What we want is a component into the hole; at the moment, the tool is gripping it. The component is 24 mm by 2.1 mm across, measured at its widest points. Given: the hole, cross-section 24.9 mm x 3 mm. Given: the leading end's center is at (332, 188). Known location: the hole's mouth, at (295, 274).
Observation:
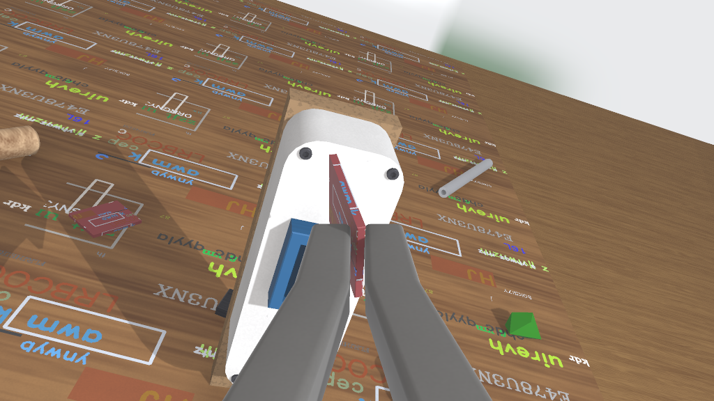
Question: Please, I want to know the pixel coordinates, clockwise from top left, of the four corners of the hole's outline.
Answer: (300, 244), (309, 246), (290, 302), (281, 301)

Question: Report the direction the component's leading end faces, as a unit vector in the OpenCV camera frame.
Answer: [-0.24, -0.60, 0.76]

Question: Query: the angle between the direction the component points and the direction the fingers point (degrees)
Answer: 19.2 deg

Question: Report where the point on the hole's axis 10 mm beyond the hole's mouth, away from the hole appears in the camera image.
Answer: (296, 293)

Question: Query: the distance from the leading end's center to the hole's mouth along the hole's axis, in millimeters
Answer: 14.9 mm

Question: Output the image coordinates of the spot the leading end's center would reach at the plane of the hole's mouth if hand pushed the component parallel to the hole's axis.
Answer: (328, 164)

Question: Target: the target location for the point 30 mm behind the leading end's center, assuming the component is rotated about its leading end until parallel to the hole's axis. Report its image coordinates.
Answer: (341, 248)

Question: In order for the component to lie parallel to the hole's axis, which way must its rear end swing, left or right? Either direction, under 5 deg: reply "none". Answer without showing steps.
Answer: left

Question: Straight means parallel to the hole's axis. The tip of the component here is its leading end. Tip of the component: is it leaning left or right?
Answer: Left.

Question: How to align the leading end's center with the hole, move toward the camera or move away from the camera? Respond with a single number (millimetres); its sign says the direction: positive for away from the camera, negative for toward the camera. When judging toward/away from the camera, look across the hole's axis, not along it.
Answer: 41.1

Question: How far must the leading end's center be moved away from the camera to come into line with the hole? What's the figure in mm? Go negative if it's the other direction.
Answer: 41.1

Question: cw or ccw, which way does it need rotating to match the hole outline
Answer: cw

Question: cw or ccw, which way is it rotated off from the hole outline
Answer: ccw

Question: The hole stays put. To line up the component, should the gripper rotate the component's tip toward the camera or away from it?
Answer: Rotate the tip 7.5° away from the camera.

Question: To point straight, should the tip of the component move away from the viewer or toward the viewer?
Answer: away
